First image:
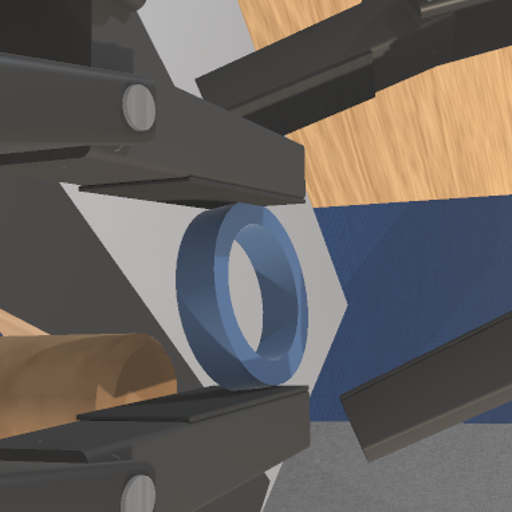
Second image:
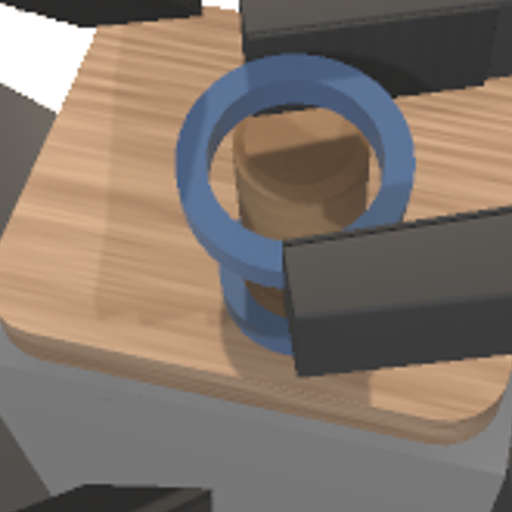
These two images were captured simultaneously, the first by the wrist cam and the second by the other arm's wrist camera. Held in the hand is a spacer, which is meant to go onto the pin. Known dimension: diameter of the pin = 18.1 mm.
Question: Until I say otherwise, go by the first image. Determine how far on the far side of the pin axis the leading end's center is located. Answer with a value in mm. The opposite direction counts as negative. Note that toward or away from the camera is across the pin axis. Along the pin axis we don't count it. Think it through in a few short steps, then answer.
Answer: The first image: leading end at (228, 298), pin at (147, 397)
The second image: leading end at (295, 179), pin at (301, 136)
Let g be the gap along the axis, d the offset away from the first image's camera, and s the offset downward in the first image
s ≈ -13.7 mm
In the first image it looks 10.1 mm out along the axis: 0.82 g + 0.57 d + 0.04 s = 10.1
In the second image it looks -0.8 mm across the axis (right is positive): -1.0 d - 0.07 s = -0.8
Solving: g = 11.8 mm, d = 1.8 mm
Answer: +1.8

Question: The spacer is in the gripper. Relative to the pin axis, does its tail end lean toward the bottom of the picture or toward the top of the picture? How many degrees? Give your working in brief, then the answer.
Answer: Leading end at (228, 298)
10 mm back along its center line: (290, 286)
If it were straight, that would be at (291, 296)
The difference has a component of 10.7 px toward the top of the picture
At about 7.16 px/mm, that's 10.7 / 7.16 = 1.5 mm
Its tail end leans asin(1.5 / 10) = 9° that way, so its leading end points toward the bottom of the picture
Answer: 9 deg up

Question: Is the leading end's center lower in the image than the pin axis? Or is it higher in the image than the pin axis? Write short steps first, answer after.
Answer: Leading end at (228, 298), pin at (147, 397)
Gap along the axis ≈ 11.7 mm
Pushed straight on, it lands at (158, 301)
Its miss has a component of 95.7 px toward the top of the picture
Scale that way ≈ 7.0 px/mm
Offset = 95.7 / 7.0 = 13.7 mm
Answer: Higher
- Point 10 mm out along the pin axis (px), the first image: (209, 397)
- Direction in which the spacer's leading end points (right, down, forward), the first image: [-0.94, 0.22, 0.28]
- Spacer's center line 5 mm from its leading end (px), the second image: (295, 161)
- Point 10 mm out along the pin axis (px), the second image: (300, 91)
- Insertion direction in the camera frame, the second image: [-0.03, 0.57, 0.82]
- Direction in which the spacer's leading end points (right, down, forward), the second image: [-0.06, 0.45, 0.89]
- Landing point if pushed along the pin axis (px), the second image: (297, 229)
